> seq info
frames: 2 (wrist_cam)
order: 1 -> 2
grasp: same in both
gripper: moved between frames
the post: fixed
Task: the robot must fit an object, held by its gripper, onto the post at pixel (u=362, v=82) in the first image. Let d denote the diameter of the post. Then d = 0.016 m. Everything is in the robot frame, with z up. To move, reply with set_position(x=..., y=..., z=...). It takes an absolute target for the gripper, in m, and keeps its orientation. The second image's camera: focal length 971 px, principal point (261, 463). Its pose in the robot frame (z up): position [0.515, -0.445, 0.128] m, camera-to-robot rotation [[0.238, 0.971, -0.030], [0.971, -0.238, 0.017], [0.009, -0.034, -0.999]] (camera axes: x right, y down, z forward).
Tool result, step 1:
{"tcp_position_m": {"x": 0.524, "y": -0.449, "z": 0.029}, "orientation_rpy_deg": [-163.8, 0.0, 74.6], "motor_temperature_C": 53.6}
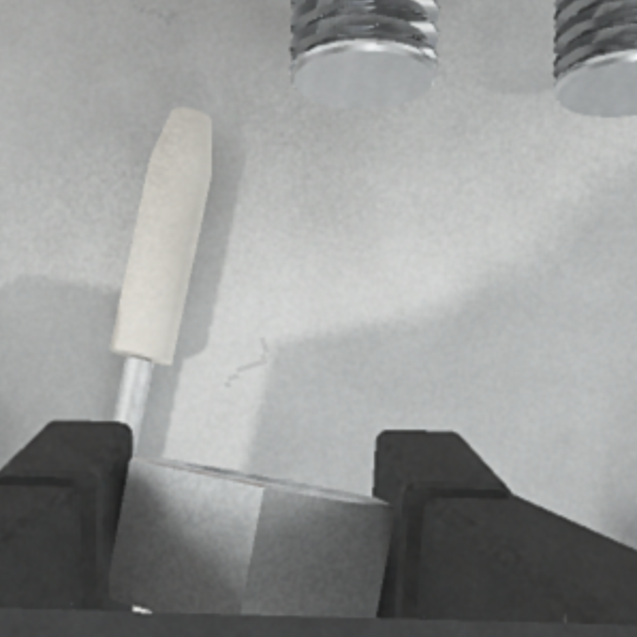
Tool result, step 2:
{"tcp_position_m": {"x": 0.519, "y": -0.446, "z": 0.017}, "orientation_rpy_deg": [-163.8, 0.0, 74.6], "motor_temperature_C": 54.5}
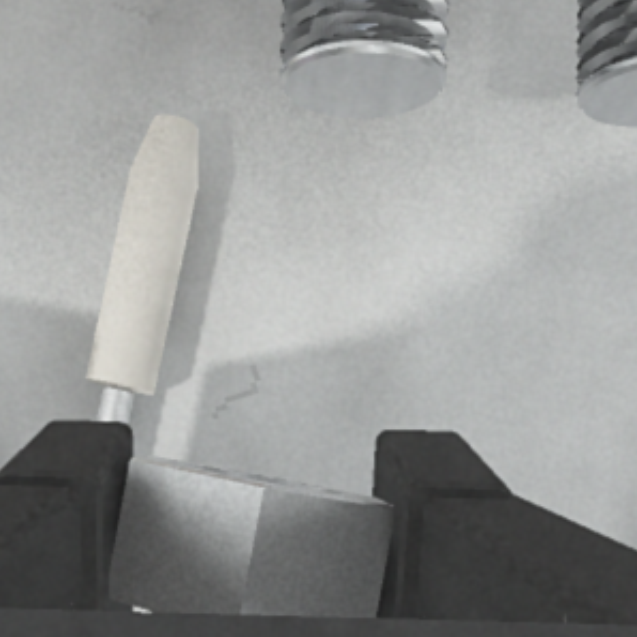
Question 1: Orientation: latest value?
[-163.8, 0.0, 74.6]
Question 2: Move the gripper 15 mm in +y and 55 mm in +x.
set_position(x=0.574, y=-0.431, z=0.017)
